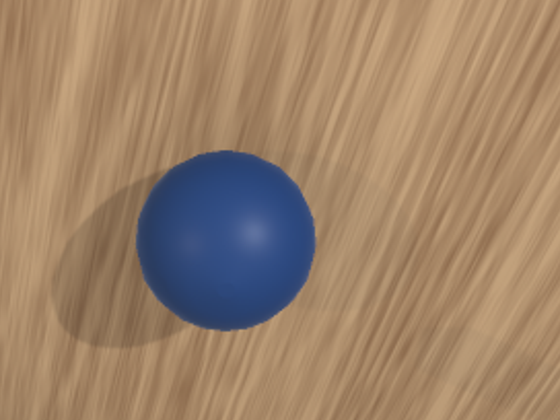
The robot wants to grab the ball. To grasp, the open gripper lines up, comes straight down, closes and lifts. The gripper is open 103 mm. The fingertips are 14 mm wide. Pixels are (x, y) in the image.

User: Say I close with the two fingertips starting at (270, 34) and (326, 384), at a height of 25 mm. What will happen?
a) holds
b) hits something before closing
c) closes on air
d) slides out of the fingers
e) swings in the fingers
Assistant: d
